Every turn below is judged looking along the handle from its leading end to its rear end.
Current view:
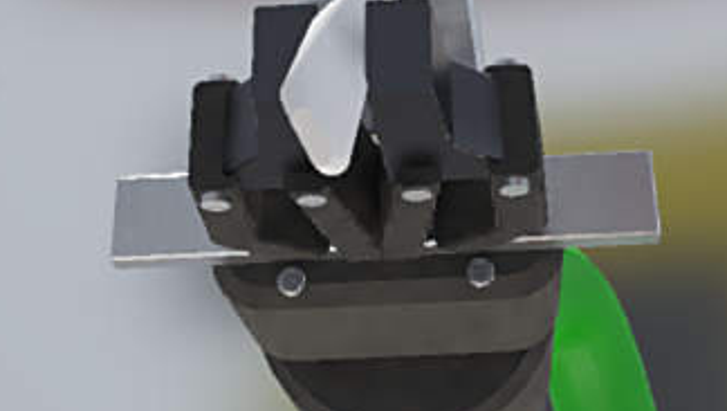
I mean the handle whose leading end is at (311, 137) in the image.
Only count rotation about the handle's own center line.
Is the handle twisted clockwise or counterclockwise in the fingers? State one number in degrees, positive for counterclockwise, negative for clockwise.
+22.5
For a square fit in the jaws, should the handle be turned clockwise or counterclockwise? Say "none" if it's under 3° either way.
clockwise
